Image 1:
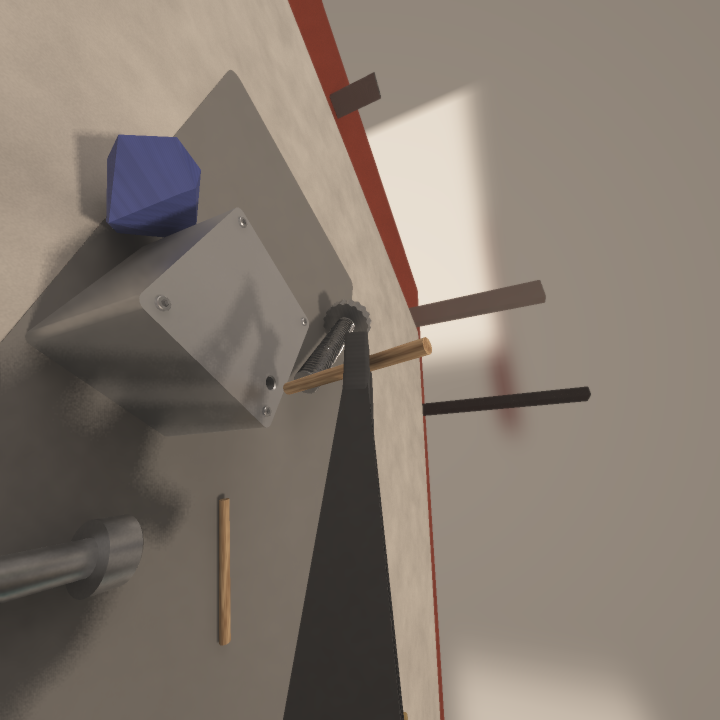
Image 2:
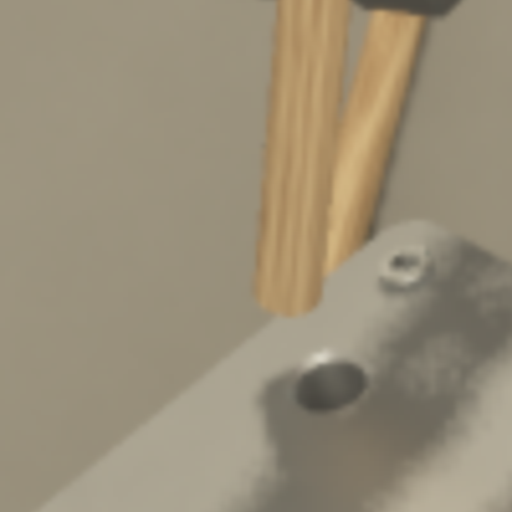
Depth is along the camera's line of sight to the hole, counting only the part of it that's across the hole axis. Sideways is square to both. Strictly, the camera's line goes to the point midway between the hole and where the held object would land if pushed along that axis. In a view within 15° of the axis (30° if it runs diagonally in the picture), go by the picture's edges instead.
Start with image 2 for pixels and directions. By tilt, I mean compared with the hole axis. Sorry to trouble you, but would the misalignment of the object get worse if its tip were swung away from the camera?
Yes
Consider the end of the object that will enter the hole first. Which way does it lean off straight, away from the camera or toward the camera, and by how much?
Away from the camera, 11°
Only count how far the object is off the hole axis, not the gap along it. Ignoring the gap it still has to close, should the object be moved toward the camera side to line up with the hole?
Yes
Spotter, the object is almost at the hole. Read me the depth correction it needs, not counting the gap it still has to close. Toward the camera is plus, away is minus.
+4 mm
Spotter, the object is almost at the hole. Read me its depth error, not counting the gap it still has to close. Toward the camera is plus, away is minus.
-4 mm
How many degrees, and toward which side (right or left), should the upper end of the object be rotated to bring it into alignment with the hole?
16° to the left
